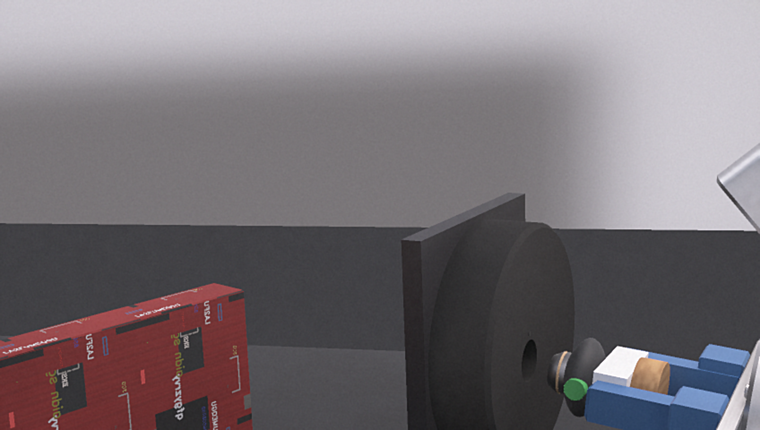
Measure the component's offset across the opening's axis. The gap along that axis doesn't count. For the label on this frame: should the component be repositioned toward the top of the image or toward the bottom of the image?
Top
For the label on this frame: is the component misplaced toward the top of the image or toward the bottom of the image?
Bottom
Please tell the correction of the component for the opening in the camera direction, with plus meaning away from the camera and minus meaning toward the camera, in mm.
+6.2 mm
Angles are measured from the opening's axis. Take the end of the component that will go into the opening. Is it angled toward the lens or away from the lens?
Toward the lens
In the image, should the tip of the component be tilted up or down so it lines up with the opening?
down
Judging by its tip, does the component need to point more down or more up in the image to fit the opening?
down
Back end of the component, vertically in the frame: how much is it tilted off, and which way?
4°, down
